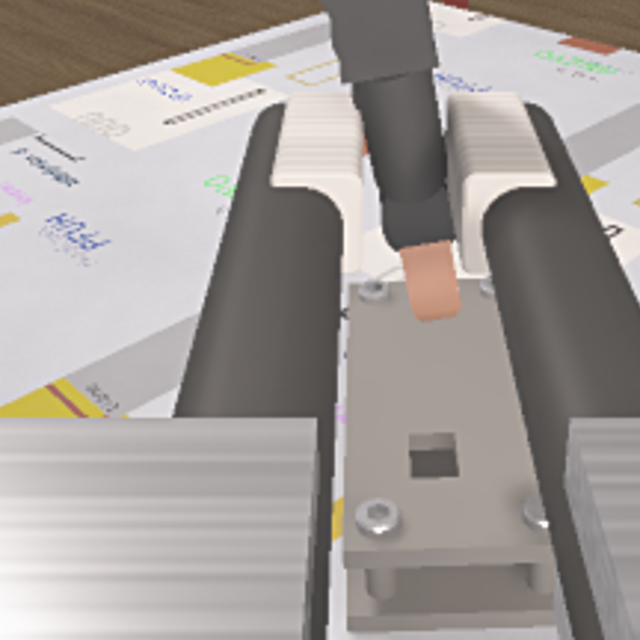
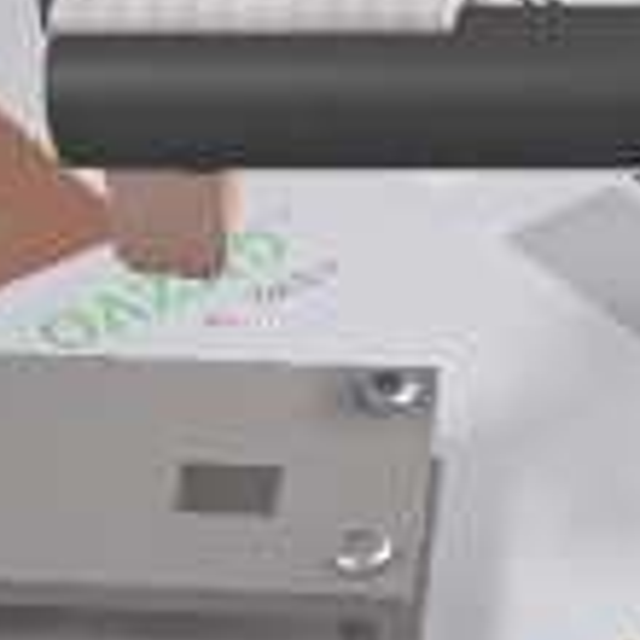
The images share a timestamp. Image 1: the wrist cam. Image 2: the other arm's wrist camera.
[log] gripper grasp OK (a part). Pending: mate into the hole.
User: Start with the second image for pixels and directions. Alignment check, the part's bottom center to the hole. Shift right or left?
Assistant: Right
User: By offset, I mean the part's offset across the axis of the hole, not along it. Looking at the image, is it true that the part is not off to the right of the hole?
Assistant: Yes
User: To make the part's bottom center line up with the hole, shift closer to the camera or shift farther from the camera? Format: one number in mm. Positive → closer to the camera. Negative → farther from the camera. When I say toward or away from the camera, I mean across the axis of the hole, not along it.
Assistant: +1.5
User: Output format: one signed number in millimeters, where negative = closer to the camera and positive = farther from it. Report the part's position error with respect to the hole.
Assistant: 1.5
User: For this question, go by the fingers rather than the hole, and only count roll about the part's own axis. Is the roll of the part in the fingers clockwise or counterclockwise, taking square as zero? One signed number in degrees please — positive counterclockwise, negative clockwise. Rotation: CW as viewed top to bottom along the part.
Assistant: +1.3
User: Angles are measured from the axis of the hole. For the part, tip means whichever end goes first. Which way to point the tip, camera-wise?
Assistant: Toward the camera.
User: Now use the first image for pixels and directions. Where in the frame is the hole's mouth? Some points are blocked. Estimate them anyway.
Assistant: (433, 454)
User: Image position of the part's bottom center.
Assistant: (437, 304)
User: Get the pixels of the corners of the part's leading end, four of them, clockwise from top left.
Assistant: (418, 292), (452, 286), (456, 316), (422, 322)
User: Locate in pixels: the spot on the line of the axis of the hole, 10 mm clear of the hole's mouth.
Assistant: (432, 405)
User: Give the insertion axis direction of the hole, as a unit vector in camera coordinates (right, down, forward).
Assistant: [0.04, 0.91, 0.41]
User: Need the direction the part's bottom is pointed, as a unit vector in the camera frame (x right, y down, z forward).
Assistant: [0.19, 0.85, 0.49]
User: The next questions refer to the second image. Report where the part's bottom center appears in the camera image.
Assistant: (178, 257)
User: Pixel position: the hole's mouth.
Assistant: (227, 489)
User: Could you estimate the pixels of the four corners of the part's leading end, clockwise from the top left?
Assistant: (143, 233), (222, 241), (214, 281), (133, 272)
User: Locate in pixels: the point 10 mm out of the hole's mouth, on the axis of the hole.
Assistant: (216, 414)
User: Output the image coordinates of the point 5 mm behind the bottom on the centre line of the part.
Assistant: (175, 217)
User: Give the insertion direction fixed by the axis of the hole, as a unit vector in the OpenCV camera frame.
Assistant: [0.01, 0.69, 0.73]
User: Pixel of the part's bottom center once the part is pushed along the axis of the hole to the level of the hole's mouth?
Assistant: (212, 481)
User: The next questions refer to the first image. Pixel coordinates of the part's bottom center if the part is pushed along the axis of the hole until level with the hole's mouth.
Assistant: (439, 447)
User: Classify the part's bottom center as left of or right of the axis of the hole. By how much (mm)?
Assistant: 1.1 mm right
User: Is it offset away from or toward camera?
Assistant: Away
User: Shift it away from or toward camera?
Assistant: Toward
